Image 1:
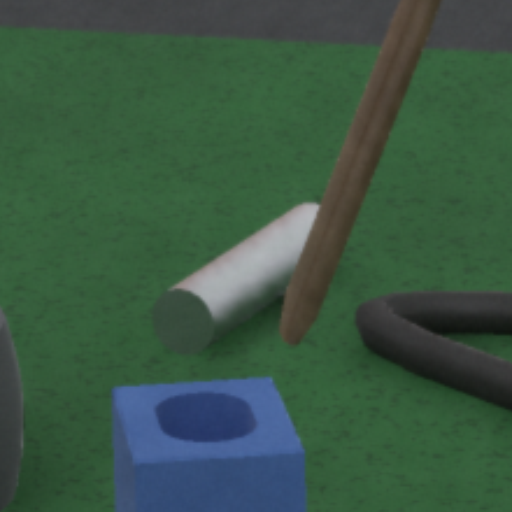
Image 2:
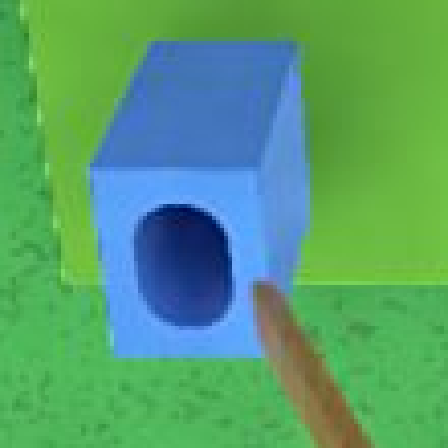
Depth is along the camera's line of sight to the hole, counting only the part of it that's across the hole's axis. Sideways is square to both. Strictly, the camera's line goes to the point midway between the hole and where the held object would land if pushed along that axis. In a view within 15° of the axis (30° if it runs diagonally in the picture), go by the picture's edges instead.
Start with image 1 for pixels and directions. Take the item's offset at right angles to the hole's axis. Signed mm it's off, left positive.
-9.4 mm
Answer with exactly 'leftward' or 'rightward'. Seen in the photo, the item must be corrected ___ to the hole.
leftward
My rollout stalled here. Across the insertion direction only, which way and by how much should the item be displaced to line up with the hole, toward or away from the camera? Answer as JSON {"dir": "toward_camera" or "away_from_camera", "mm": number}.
{"dir": "toward_camera", "mm": 1.8}
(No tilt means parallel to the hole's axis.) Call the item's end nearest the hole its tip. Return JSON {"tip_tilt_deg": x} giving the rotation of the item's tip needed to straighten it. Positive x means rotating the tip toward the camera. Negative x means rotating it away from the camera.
{"tip_tilt_deg": -3}
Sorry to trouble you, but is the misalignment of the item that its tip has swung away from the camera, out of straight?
No
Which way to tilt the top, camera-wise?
Toward the camera.
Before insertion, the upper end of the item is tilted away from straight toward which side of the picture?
Right
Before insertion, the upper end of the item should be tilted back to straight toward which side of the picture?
Left
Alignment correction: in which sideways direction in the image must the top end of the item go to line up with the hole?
Left
